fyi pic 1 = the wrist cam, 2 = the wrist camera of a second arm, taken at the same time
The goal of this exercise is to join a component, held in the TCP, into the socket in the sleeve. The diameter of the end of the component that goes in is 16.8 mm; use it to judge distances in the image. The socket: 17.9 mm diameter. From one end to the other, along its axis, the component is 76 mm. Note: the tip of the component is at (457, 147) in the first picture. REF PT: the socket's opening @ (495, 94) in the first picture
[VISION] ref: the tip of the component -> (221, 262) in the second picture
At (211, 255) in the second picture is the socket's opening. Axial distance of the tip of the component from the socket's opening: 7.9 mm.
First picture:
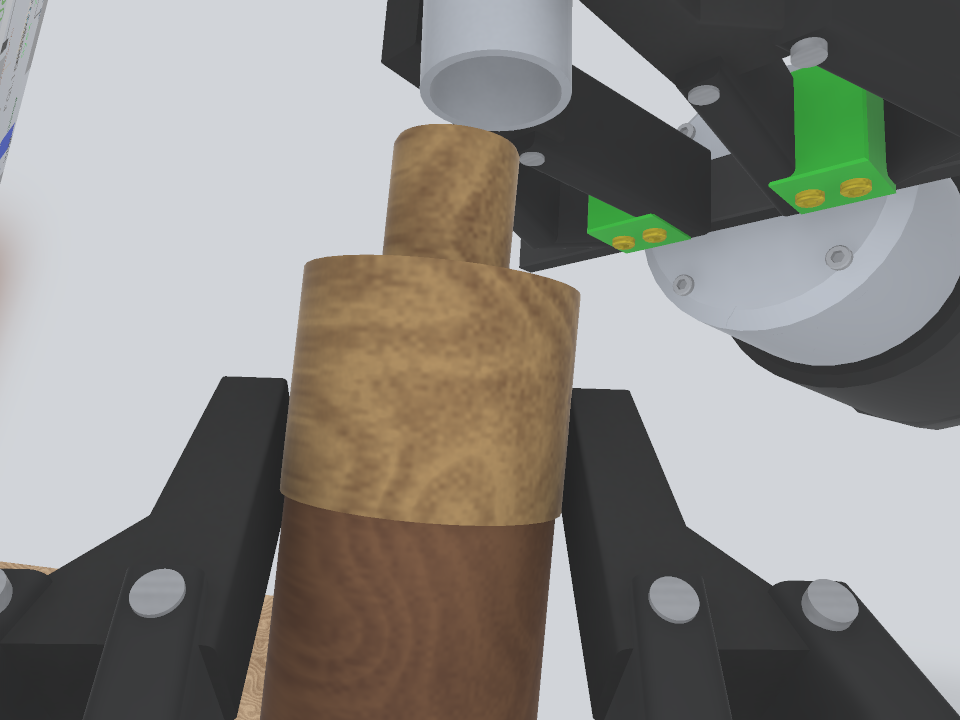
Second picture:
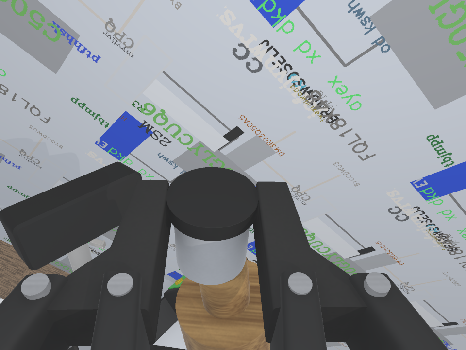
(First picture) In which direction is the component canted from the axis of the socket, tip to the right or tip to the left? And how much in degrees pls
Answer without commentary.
right, 4 degrees
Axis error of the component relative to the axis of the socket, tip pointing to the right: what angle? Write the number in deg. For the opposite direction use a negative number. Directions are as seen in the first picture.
+4
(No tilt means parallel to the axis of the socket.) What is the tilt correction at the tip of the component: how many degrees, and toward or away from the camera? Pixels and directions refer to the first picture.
6° away from the camera
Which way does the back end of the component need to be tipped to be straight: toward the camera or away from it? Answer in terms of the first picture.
The back end needs to be tipped toward the camera.
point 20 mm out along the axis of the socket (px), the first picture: (492, 235)
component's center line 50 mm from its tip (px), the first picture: (419, 525)
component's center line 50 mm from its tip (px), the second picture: (233, 343)
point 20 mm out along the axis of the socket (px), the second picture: (210, 294)
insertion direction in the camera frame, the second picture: [0.05, -0.79, -0.61]
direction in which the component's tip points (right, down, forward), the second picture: [-0.07, -0.81, -0.59]
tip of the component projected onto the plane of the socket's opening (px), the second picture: (222, 245)
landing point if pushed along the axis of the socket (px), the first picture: (459, 92)
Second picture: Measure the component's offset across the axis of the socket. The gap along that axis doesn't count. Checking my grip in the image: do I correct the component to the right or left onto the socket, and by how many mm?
Left, 3 mm
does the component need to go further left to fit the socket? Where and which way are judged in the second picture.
yes
